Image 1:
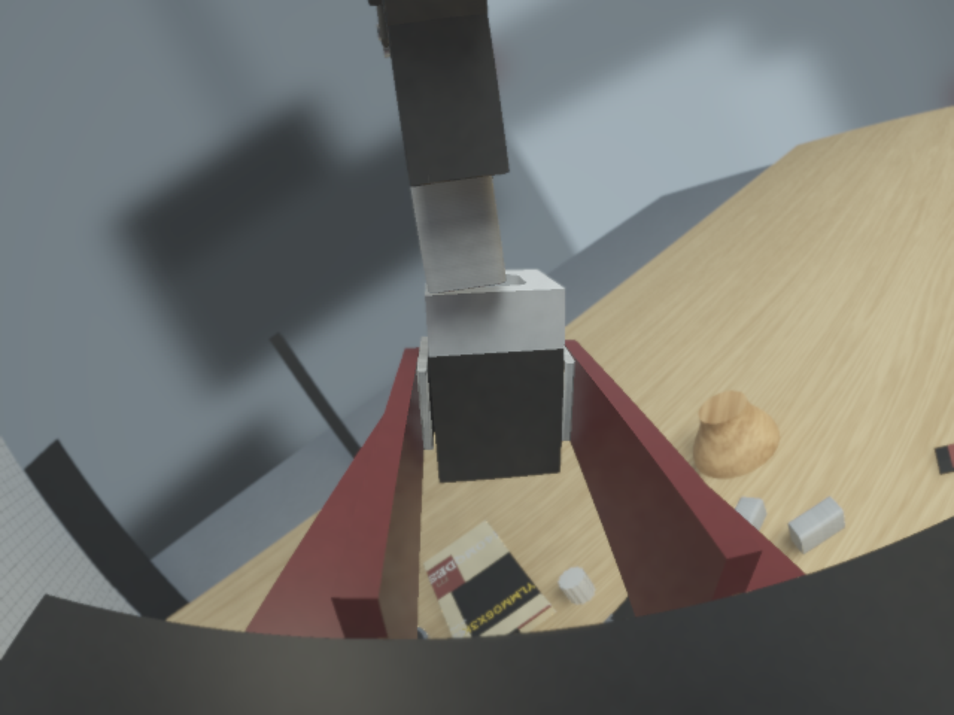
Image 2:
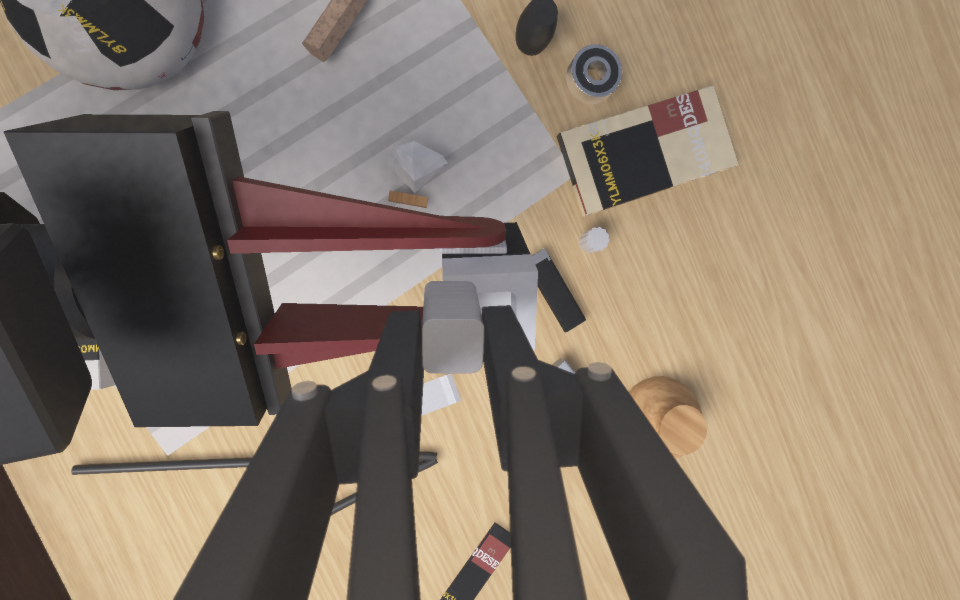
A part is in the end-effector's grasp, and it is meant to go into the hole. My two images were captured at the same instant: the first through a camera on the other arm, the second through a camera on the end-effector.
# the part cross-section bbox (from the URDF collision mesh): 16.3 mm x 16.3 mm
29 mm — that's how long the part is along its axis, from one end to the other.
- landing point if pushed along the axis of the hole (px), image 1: (467, 291)
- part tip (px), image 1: (467, 282)
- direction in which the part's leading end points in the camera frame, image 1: [0.14, 0.94, 0.31]
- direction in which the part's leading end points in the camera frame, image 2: [-0.08, -0.38, 0.92]
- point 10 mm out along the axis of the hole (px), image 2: (494, 331)
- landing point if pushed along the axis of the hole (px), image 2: (449, 301)
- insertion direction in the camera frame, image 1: [0.04, 0.95, 0.31]
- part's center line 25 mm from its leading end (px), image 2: (452, 340)
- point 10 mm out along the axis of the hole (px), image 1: (486, 239)

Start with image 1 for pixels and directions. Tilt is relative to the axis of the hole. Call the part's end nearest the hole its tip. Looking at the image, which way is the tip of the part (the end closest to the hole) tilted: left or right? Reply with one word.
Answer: right

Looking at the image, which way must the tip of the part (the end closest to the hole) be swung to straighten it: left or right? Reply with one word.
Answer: left
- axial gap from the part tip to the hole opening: 2 mm
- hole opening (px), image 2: (490, 315)

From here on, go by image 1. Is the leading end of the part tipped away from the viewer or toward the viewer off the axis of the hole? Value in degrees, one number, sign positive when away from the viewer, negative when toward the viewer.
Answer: 0

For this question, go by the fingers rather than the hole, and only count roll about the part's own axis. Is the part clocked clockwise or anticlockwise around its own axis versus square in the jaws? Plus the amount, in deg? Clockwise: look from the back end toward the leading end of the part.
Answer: clockwise, 4°
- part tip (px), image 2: (450, 304)
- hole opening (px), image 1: (488, 280)

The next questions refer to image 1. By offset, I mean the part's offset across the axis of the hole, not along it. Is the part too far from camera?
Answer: No

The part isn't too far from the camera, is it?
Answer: No, it isn't.
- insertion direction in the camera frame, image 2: [-0.08, -0.48, 0.87]
